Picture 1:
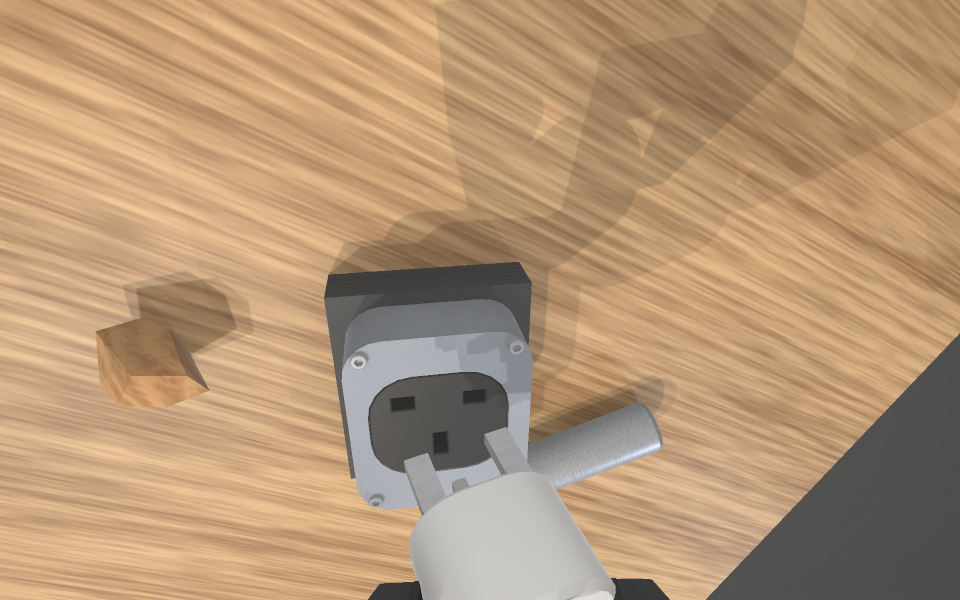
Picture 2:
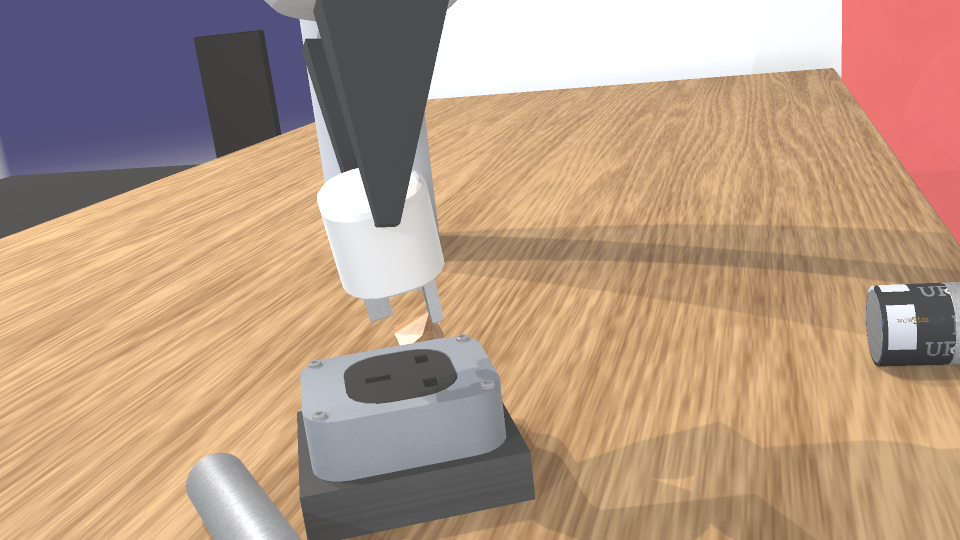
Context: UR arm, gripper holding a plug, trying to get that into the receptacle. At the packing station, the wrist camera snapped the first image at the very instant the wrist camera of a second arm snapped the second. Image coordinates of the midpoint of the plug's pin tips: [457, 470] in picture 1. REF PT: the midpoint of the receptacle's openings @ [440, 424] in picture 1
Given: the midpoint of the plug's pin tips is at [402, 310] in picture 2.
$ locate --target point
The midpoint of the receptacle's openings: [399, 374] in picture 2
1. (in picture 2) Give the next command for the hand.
Swing the plug's tail end 6 deg right and 13 deg away from the camera, pivoting on its tip. Twist it 3 deg clockwise, as seen from its tail end. Shift the plug 4.1 mm left and 2.0 mm away from the camera. Then slide it straight in.
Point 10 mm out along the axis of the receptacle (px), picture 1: [443, 446]
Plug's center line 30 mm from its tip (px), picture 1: [503, 570]
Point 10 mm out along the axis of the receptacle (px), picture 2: [395, 348]
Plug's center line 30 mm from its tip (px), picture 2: [382, 234]
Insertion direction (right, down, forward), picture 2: [0.11, 0.95, 0.29]
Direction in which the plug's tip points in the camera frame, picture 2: [0.17, 0.84, 0.51]
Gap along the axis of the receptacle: 24.1 mm
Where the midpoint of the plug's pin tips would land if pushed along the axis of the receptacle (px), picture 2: [411, 374]
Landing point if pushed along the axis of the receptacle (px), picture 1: [447, 414]
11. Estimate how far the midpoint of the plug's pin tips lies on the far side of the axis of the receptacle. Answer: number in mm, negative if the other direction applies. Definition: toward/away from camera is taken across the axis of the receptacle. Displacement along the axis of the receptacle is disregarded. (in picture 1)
-3.7
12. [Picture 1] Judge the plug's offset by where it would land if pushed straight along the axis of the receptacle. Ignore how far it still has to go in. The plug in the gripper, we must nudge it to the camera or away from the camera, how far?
Away from the camera, 3.7 mm.
